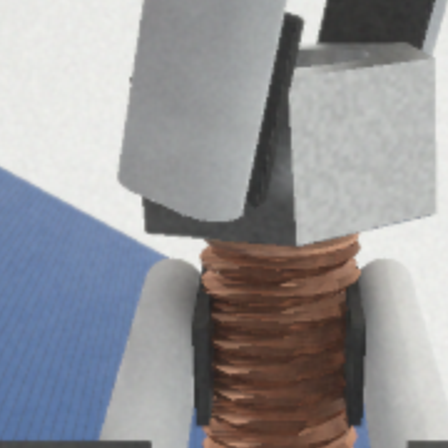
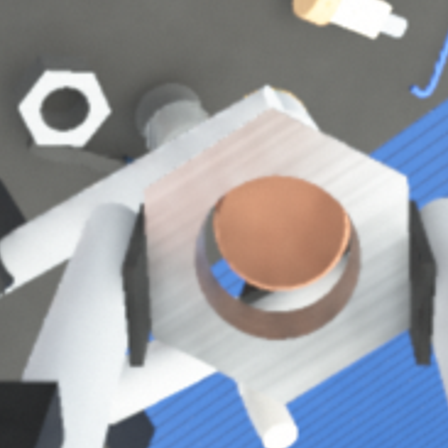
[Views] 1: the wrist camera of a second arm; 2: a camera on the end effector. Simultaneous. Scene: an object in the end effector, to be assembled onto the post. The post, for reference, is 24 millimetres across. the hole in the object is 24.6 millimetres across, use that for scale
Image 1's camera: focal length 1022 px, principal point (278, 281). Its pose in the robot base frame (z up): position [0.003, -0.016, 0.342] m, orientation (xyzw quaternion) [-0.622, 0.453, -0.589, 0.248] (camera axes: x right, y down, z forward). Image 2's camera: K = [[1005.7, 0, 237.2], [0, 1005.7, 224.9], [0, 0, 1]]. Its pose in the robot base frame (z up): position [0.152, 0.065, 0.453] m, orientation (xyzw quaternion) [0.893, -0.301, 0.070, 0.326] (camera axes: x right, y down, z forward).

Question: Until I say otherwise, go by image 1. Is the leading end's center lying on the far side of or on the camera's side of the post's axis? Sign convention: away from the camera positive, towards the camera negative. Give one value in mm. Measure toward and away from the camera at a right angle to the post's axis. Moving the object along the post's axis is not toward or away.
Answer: -2

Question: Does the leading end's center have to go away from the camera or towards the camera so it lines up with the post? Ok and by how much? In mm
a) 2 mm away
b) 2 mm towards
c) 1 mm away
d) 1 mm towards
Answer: a

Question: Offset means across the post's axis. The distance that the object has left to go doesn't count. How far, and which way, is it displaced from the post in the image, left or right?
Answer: 1 mm right

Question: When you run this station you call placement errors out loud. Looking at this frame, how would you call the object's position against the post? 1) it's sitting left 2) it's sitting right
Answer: 2

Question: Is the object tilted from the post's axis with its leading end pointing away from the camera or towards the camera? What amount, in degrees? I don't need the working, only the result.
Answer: 1° towards

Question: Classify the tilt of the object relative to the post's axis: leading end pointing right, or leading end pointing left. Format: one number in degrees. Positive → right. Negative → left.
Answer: 3

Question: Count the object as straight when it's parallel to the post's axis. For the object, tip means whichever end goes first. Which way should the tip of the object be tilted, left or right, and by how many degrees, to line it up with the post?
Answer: Left, 3 degrees

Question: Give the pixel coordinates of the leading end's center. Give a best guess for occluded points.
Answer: (287, 204)

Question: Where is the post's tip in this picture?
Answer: (279, 223)

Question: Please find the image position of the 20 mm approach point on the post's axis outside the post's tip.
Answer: (279, 83)

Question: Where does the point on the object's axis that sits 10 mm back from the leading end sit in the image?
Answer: (283, 134)

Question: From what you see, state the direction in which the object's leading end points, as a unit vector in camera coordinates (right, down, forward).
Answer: [0.06, 0.95, 0.31]

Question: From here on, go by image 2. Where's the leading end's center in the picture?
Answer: (277, 239)

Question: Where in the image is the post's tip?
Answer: (282, 225)

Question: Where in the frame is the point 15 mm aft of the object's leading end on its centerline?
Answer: (277, 253)

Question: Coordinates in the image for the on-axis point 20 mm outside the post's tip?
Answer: (285, 250)

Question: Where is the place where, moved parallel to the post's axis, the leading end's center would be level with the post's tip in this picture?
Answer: (277, 235)

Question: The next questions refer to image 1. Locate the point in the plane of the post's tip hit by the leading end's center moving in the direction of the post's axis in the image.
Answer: (286, 226)

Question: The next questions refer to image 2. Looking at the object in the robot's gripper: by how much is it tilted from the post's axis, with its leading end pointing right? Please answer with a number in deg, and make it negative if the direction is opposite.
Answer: 1

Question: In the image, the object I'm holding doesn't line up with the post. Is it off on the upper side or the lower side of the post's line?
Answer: lower

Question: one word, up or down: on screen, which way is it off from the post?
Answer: down
